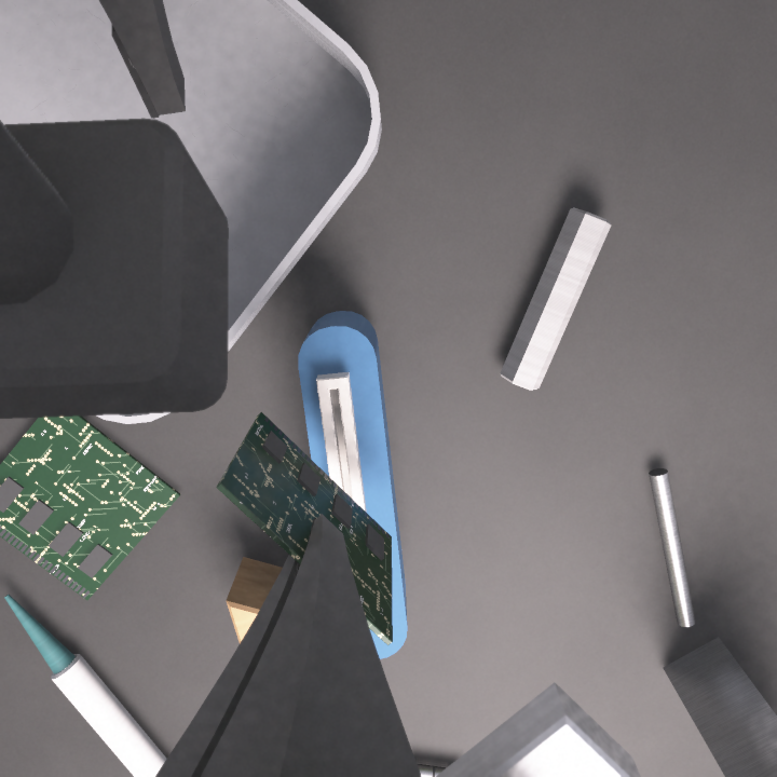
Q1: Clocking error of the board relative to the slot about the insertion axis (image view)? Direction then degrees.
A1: CCW 38 deg
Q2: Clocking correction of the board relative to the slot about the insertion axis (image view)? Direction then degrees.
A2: CW 38 deg
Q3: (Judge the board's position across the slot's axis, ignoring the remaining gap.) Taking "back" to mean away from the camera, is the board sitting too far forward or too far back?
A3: too far forward
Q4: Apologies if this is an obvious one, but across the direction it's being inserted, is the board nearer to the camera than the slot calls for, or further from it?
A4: nearer
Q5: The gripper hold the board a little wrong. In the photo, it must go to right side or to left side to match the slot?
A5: Right side
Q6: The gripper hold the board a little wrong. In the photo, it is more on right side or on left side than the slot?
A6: Left side
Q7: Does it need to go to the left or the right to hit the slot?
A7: right
